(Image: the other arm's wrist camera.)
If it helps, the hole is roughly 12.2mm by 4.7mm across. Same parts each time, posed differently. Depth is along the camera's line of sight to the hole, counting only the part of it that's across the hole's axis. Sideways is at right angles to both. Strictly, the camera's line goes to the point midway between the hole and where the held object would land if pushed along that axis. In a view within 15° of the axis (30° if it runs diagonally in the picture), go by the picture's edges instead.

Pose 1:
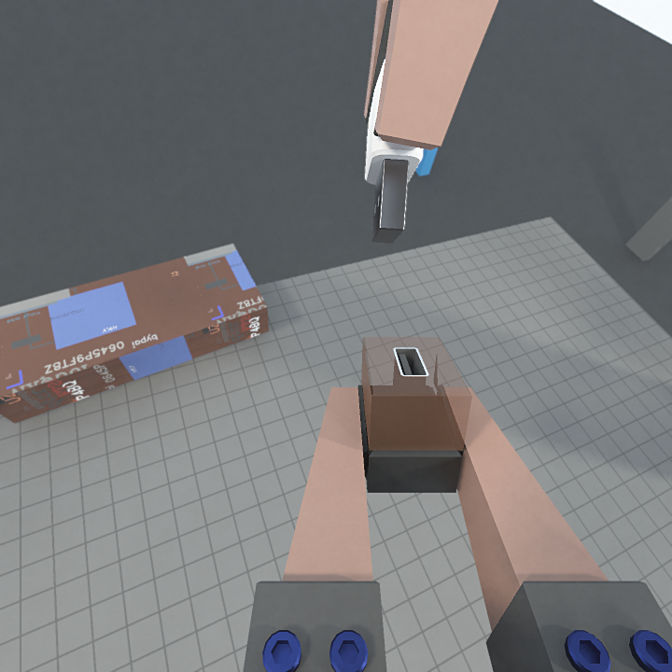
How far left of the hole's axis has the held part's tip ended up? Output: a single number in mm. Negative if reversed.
+6.2

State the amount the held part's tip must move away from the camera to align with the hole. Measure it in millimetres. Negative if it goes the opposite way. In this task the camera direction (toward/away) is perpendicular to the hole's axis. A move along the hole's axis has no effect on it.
+1.1

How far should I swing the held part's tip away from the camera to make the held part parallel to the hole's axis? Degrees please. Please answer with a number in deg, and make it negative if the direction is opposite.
+22

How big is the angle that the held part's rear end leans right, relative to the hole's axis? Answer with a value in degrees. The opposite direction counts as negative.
0
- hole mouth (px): [409, 361]

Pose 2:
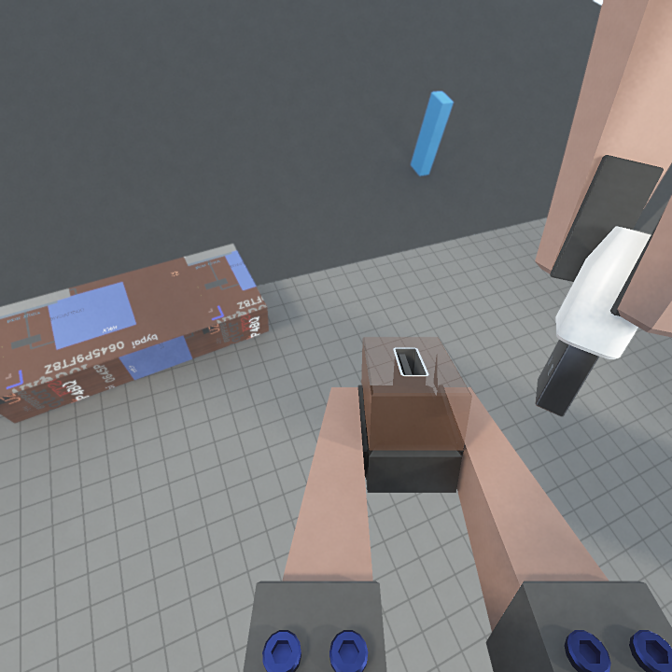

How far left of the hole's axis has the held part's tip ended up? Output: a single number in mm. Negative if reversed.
-26.1

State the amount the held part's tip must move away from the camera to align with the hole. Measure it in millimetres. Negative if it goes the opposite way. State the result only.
+6.7

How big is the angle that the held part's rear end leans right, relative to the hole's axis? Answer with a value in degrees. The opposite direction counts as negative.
+13
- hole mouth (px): [409, 361]

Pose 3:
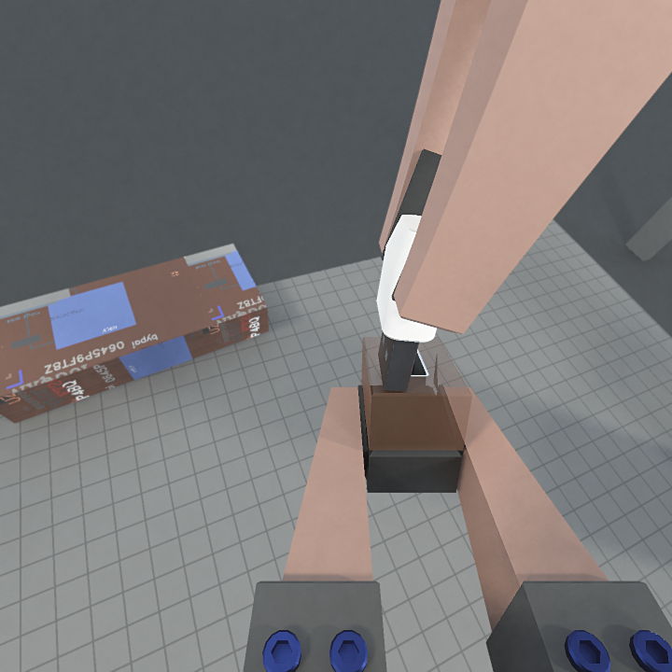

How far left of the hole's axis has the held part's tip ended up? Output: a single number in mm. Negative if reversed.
+3.6

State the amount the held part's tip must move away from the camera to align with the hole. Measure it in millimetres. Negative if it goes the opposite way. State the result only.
+7.5

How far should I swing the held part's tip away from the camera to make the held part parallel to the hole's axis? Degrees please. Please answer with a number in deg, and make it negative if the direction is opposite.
-6

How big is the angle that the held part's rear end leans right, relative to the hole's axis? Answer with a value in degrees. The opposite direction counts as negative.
+7
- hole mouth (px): [409, 361]
